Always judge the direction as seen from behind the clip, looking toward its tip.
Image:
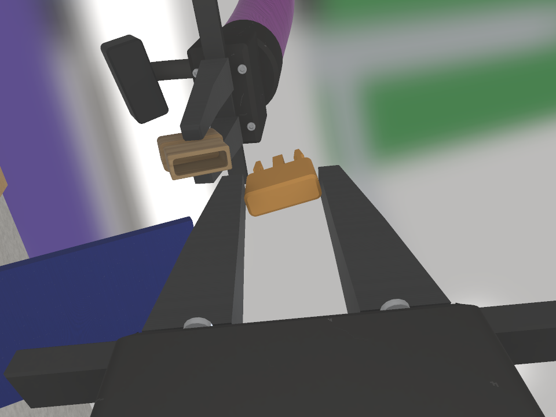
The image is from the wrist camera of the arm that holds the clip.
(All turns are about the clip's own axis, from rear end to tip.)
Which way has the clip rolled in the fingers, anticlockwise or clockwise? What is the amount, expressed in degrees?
Anticlockwise, 12 degrees

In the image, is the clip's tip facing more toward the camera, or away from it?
Away
